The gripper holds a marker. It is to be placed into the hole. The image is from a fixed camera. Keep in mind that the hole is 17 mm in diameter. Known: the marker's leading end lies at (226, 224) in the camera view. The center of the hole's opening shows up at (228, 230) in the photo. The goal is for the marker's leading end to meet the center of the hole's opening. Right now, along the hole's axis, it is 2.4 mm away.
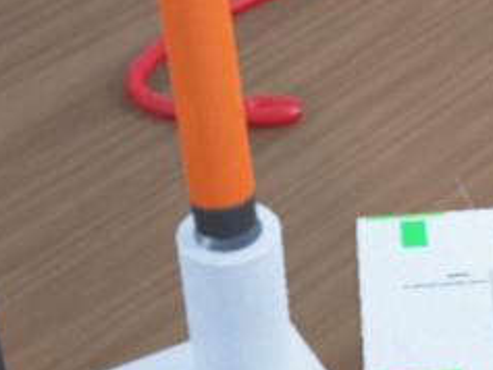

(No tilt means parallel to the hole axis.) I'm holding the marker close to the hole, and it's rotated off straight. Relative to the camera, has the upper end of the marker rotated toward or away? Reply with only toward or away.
away

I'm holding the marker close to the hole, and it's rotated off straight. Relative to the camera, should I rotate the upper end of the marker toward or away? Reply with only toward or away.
toward

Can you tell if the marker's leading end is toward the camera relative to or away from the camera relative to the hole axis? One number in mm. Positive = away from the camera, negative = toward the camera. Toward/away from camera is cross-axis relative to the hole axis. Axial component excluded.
-0.4

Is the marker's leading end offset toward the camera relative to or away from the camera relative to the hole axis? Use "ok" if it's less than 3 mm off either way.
ok
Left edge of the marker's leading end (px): (198, 228)
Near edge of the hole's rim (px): (230, 252)
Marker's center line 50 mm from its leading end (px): (199, 42)
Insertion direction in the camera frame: [0.01, 0.84, 0.54]
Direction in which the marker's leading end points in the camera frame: [0.05, 0.88, 0.47]
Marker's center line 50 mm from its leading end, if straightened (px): (206, 51)
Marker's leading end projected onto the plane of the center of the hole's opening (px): (227, 231)
